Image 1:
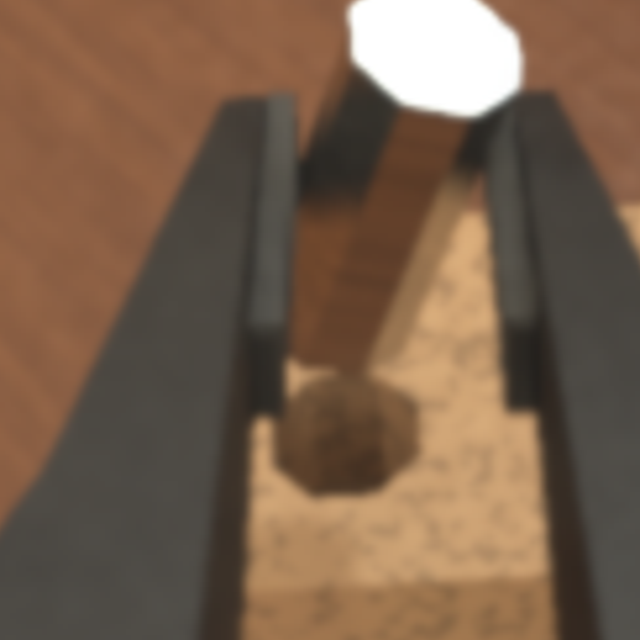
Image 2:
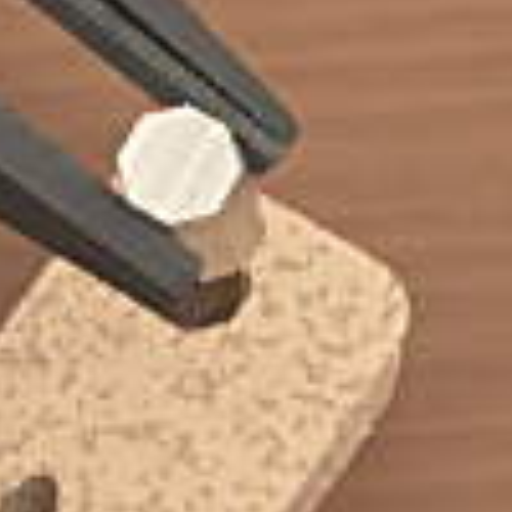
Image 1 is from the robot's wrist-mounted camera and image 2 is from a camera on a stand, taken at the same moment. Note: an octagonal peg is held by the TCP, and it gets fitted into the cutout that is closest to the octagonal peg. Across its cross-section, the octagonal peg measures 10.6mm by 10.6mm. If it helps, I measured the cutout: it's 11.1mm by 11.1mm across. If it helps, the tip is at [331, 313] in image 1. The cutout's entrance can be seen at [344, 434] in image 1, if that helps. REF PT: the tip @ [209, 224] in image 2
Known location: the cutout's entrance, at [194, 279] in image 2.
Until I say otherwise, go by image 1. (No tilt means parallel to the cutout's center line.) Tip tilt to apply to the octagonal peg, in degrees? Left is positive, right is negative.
-19.1°
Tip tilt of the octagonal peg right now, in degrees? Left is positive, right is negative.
+19.1°
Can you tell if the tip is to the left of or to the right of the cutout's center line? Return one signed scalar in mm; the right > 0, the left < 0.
0
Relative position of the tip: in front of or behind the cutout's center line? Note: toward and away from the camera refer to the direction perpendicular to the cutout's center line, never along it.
behind
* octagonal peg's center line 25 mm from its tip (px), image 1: [431, 59]
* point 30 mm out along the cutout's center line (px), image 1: [310, 140]
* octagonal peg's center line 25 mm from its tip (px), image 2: [180, 167]
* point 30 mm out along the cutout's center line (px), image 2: [214, 130]
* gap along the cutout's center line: 12 mm
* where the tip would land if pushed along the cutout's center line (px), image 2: [201, 283]
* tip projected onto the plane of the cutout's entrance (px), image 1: [344, 425]
